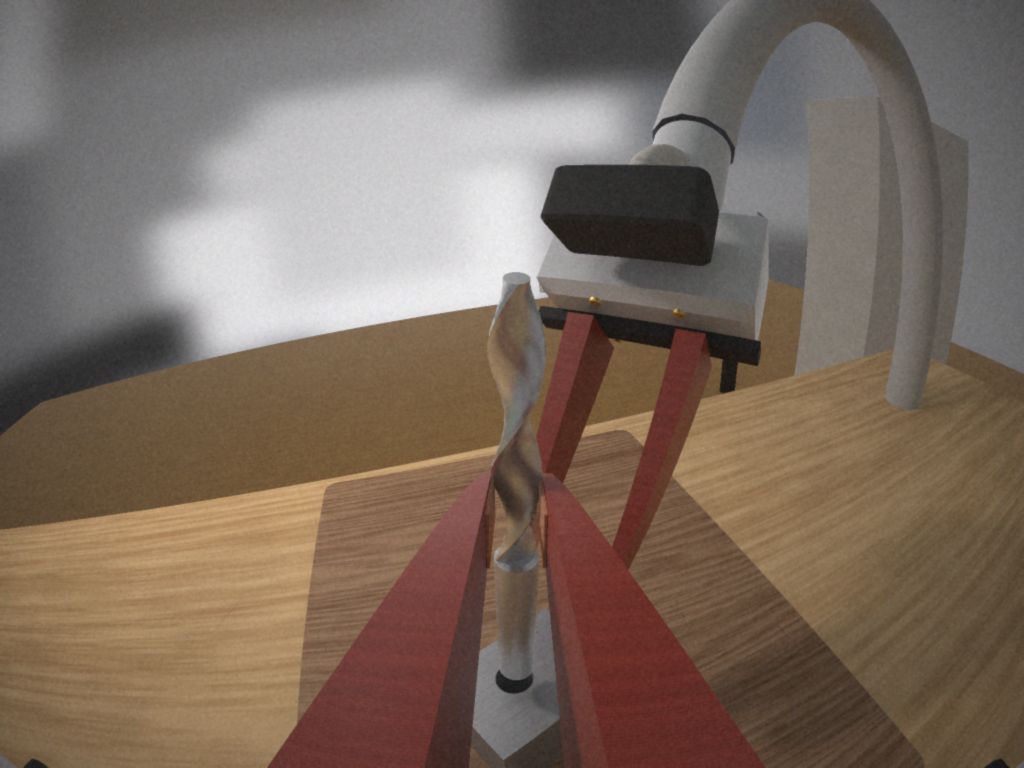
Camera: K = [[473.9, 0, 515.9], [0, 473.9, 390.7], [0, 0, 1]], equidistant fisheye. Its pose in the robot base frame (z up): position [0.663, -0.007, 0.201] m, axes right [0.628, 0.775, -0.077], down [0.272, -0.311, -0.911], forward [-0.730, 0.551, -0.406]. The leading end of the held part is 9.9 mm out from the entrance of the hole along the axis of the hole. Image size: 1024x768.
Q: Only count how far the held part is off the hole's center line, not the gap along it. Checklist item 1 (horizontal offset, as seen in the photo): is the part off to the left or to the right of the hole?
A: Right
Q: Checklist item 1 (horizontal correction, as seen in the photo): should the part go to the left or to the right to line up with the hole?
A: Left
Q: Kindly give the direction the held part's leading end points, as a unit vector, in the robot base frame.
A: [-0.07, -0.05, -1.00]
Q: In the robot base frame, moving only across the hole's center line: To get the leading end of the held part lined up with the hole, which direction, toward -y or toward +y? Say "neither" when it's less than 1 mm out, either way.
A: neither
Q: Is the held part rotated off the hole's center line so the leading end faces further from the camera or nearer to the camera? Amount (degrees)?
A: further, 2°
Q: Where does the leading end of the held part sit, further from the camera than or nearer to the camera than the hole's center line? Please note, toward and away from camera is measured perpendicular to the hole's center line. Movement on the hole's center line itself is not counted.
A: nearer
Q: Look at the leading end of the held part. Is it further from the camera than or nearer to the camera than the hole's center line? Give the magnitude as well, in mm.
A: nearer, 1.5 mm
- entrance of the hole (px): (514, 677)
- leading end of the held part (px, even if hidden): (516, 667)
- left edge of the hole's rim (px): (495, 680)
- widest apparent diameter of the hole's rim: 38 px
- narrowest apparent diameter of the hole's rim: 31 px
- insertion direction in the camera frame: [0.08, 0.91, 0.41]
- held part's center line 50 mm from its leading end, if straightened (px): (503, 577)
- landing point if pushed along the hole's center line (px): (518, 680)
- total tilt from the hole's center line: 5°
